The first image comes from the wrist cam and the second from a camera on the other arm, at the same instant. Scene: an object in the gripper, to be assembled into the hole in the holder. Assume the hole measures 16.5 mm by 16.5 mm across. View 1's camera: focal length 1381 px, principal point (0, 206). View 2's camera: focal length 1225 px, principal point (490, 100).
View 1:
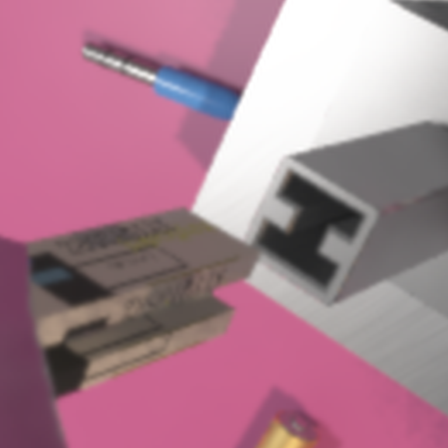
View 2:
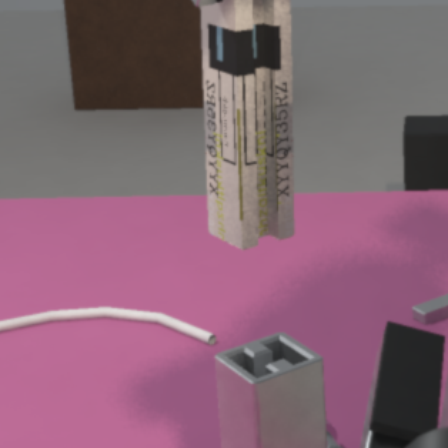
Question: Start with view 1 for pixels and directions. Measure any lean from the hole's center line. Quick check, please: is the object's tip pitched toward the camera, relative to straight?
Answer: No
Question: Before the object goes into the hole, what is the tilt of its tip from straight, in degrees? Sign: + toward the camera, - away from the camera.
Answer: -2°
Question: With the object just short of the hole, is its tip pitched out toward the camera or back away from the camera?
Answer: Back away from the camera
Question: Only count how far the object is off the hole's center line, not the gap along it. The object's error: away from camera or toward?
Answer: Away from the camera.
